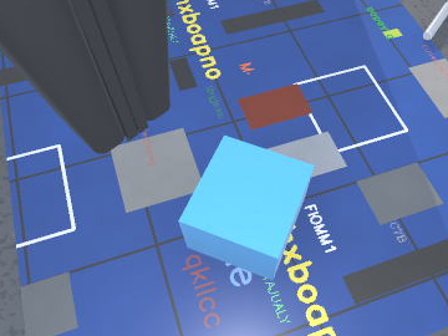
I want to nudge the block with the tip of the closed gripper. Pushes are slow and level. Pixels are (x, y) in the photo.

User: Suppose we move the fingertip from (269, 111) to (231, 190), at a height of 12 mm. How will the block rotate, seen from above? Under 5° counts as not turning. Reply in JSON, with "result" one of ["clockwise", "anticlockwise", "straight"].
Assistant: {"result": "anticlockwise"}
